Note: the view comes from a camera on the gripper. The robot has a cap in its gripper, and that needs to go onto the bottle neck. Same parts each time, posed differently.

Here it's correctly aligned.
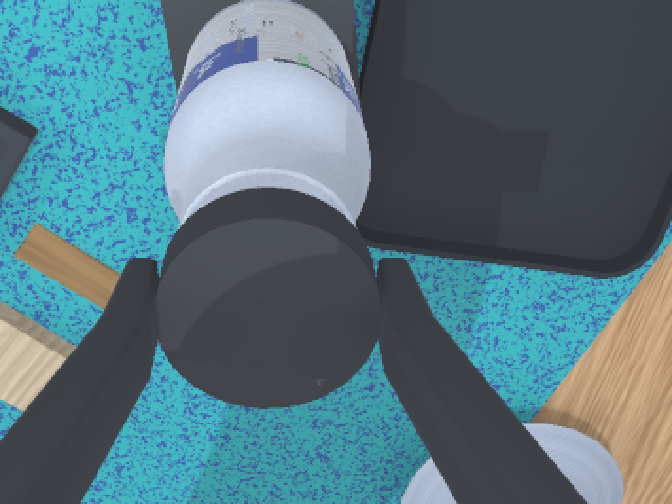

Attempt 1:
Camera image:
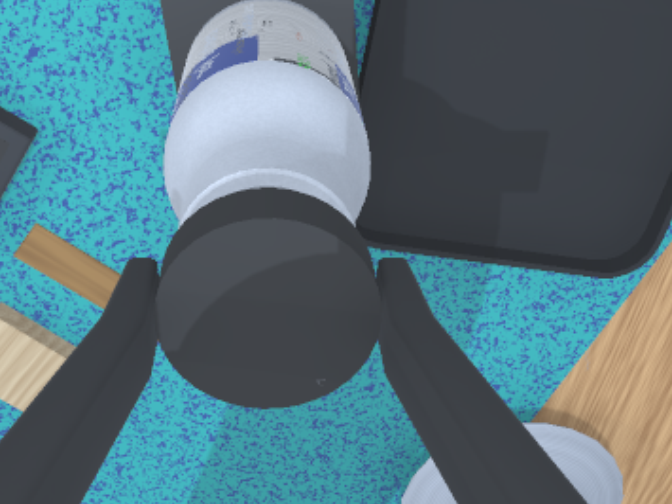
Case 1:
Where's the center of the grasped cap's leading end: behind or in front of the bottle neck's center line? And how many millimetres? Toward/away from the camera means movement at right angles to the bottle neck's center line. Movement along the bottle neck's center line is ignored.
0.0 mm
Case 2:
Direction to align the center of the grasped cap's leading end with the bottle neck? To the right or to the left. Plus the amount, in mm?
0.0 mm
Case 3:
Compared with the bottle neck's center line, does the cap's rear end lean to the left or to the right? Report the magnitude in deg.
right, 1°
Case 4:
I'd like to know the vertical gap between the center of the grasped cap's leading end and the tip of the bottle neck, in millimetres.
11.0 mm

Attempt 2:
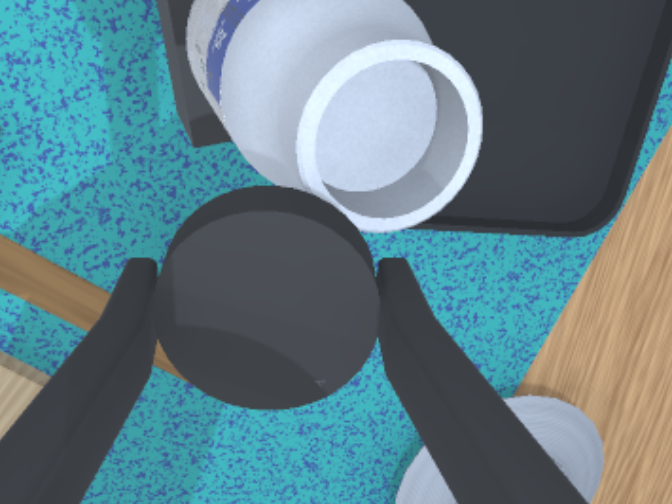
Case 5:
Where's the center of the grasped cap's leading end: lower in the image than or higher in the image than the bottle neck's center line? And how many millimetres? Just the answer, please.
lower, 23.4 mm
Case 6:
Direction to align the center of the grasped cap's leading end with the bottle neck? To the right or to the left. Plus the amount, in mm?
right, 23.9 mm
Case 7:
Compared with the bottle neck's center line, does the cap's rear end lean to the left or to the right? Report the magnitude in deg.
left, 14°
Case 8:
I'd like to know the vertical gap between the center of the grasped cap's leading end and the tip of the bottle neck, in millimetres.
4.9 mm

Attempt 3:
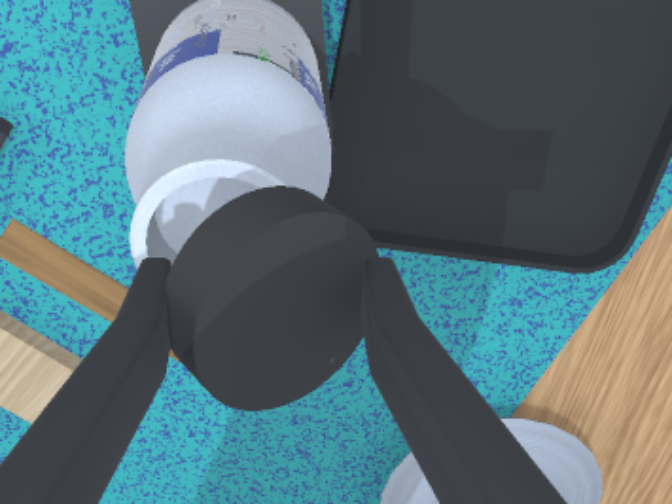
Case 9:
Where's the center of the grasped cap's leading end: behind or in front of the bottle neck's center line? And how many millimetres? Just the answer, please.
behind, 0.3 mm
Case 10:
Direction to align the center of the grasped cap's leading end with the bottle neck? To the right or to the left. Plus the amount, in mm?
left, 7.0 mm
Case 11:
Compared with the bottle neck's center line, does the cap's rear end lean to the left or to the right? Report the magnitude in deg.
right, 33°
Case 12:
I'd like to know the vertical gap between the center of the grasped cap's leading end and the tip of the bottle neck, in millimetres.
13.3 mm

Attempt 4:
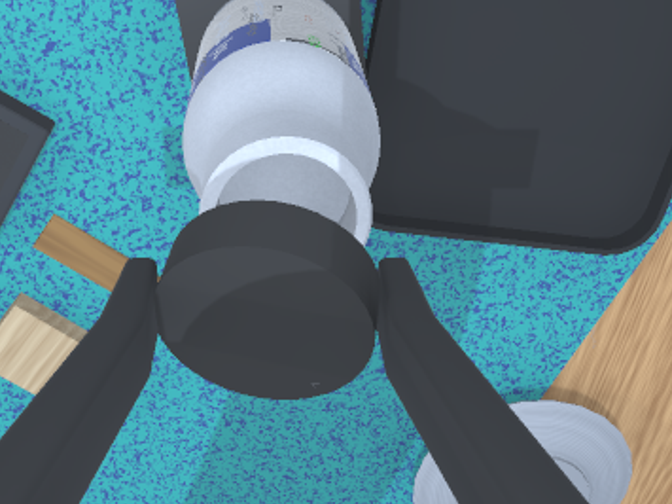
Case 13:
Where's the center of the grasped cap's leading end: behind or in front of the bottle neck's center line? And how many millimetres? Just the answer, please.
behind, 0.9 mm
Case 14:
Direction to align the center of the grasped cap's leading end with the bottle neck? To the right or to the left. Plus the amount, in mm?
right, 2.8 mm
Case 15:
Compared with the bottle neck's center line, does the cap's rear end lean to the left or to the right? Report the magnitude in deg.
left, 11°
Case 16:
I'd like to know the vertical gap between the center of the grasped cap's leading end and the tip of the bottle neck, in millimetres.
22.7 mm

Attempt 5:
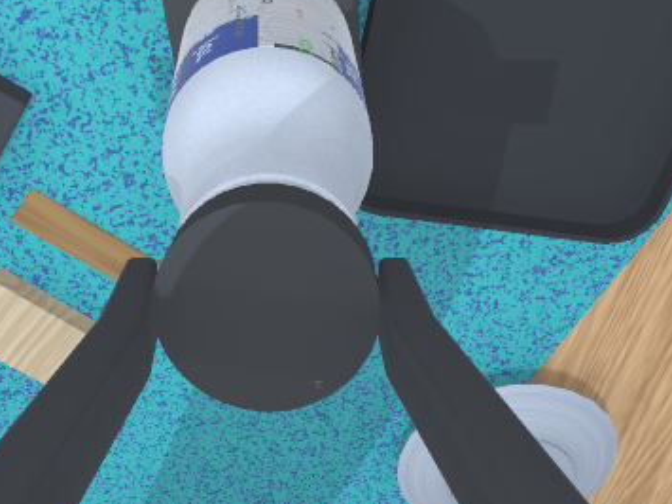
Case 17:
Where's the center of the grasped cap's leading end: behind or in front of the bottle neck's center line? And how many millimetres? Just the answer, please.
0.0 mm
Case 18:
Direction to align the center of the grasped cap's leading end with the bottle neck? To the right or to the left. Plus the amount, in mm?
left, 0.2 mm
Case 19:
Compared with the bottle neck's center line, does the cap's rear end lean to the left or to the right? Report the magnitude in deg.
left, 4°
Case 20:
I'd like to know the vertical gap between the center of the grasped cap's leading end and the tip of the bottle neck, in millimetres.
9.2 mm

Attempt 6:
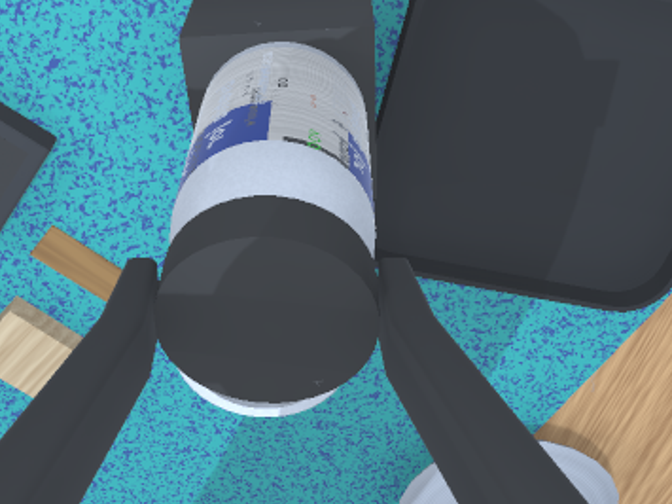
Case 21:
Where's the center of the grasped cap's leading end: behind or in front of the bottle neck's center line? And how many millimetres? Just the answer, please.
in front, 18.8 mm
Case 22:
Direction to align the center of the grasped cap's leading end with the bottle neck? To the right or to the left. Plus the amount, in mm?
left, 0.3 mm
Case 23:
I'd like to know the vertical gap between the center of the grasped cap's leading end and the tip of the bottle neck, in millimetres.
1.4 mm

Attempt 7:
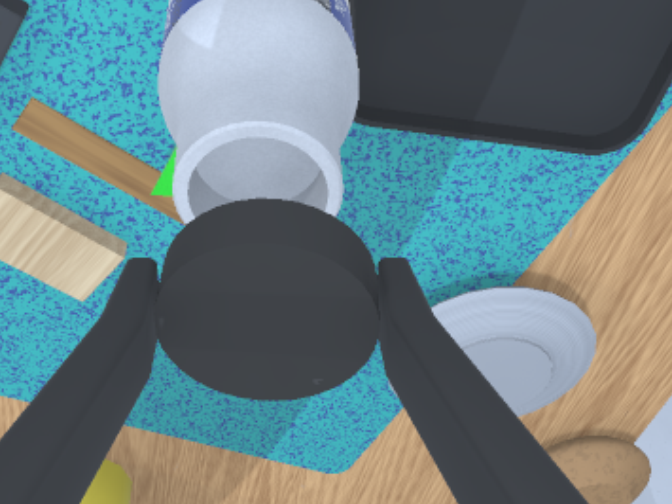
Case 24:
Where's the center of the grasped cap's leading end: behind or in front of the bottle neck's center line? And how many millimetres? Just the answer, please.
in front, 2.6 mm
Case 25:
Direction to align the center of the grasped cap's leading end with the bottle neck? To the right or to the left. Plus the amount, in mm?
left, 2.3 mm
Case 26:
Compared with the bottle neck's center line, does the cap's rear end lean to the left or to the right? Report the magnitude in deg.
left, 3°
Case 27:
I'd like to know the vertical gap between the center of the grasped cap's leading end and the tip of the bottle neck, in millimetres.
28.3 mm
